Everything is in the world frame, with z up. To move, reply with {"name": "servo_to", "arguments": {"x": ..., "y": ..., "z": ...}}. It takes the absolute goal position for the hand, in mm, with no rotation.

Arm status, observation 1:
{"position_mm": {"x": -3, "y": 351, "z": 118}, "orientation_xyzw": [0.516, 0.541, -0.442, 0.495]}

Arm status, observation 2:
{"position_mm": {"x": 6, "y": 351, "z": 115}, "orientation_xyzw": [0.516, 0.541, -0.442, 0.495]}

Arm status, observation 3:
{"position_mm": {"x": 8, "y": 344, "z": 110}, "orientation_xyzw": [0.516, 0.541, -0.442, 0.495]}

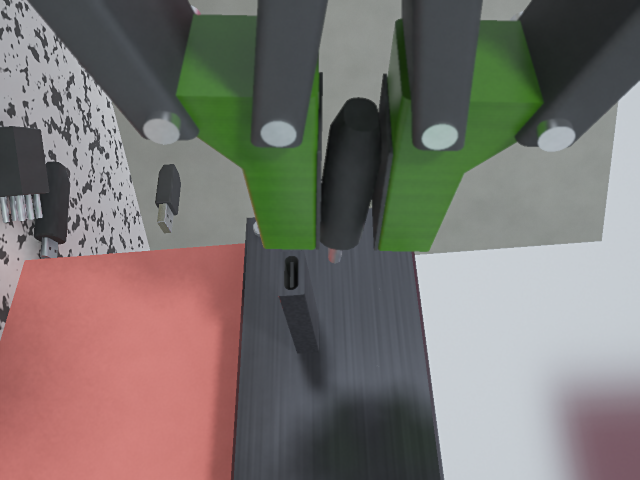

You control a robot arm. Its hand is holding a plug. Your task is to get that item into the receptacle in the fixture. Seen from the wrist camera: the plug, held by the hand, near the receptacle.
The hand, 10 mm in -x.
{"name": "servo_to", "arguments": {"x": -2, "y": 344, "z": 110}}
